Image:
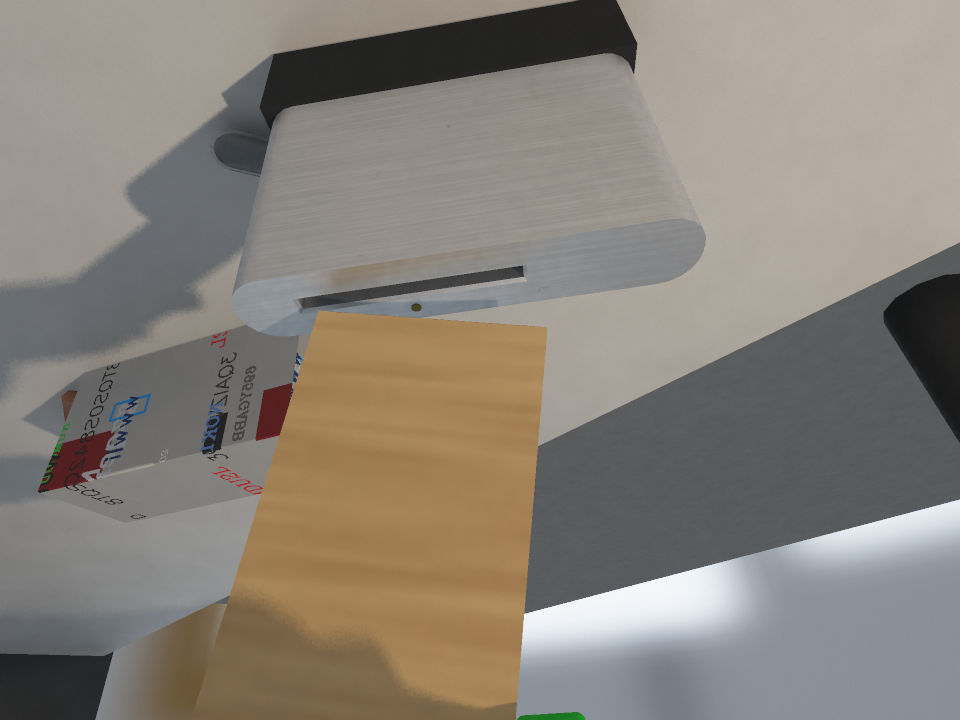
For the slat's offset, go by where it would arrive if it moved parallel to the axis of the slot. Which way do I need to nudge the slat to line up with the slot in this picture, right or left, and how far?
Left, 3.8 mm

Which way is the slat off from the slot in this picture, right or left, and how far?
Right, 3.8 mm

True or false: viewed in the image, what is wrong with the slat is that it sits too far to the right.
True

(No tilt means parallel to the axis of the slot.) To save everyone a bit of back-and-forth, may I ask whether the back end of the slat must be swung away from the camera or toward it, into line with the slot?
Toward

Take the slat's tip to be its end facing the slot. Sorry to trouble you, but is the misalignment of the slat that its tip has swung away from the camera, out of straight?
No

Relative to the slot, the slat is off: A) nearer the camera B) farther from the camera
B

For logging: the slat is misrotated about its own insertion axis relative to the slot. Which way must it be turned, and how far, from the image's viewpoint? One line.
counterclockwise 4 degrees

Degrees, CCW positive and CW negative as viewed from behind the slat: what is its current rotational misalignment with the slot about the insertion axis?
-4°

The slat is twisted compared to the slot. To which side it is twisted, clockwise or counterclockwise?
Clockwise

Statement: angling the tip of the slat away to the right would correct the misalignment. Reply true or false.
false

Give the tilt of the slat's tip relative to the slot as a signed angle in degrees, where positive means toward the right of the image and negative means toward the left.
+11°
